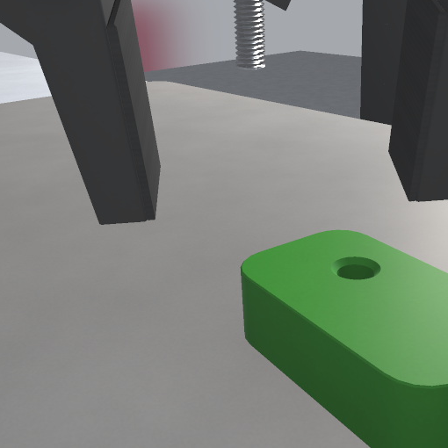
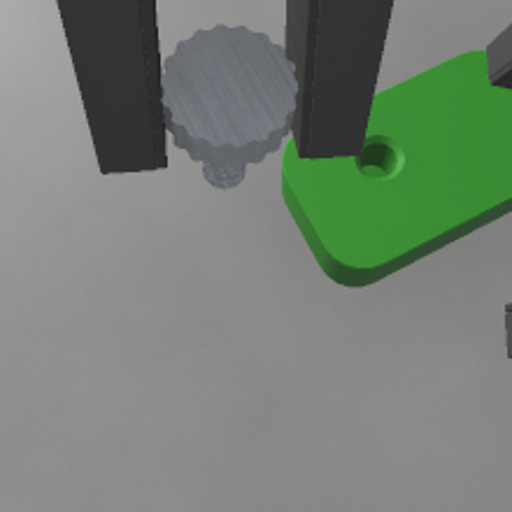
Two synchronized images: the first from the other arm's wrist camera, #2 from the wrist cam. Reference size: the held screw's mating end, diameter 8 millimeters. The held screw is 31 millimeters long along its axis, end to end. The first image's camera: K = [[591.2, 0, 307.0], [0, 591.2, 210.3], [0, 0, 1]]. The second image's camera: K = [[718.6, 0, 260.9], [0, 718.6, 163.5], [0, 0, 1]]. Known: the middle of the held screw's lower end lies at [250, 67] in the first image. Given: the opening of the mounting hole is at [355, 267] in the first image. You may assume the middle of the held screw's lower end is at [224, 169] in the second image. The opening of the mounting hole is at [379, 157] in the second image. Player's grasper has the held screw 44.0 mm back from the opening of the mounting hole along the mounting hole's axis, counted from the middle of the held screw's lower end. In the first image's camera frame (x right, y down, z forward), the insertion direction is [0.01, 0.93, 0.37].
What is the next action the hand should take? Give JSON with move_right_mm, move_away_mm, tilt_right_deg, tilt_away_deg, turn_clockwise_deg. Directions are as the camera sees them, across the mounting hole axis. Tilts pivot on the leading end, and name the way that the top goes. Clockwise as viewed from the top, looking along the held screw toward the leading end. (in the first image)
{"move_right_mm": 25.7, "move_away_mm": -30.7, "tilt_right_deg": -1, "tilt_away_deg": 5, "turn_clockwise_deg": 0}
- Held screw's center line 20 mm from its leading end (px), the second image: [227, 119]
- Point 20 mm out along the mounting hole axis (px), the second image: [391, 122]
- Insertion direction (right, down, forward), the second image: [0.02, 0.38, 0.93]
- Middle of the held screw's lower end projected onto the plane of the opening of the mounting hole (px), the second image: [236, 238]
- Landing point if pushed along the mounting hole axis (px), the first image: [258, 220]
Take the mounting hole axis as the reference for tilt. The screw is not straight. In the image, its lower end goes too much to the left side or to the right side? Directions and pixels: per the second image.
left
